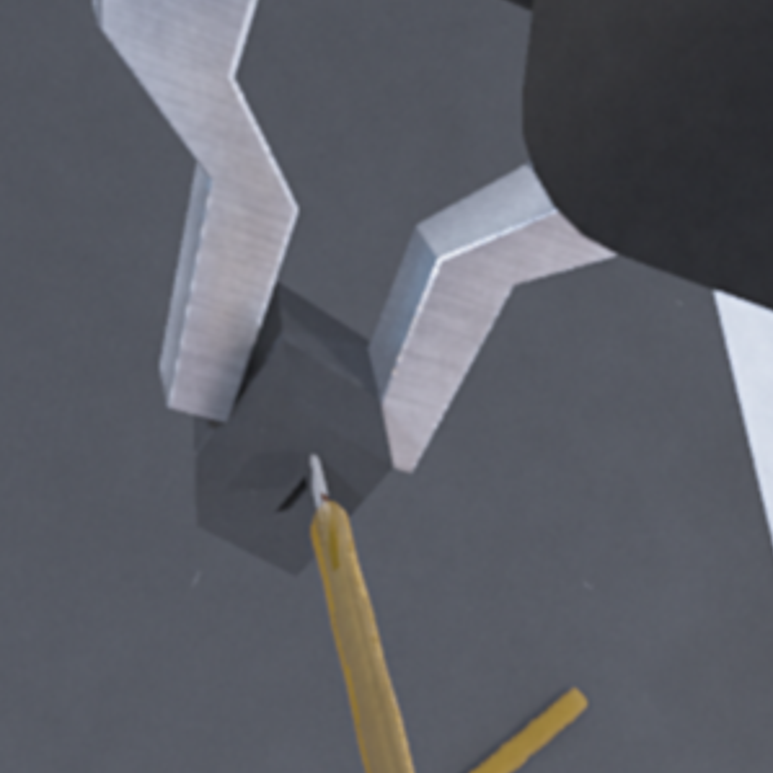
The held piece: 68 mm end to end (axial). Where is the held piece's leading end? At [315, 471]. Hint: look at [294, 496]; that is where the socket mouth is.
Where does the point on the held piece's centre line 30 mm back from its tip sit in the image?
[366, 679]
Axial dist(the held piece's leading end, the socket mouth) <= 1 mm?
yes
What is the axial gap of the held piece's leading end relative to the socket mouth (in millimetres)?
0.8 mm
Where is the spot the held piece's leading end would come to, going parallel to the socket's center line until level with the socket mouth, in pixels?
[314, 466]
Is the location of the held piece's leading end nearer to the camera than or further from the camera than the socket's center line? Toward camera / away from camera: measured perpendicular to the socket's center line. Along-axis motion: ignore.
nearer
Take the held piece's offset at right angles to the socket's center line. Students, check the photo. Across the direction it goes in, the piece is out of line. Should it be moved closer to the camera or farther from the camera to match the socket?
Farther
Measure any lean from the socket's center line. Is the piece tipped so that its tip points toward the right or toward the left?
Its tip points toward the left.
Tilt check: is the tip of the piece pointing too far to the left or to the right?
left
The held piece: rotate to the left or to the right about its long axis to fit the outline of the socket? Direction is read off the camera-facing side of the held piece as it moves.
right
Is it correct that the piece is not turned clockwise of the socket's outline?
Yes
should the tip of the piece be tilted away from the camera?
no
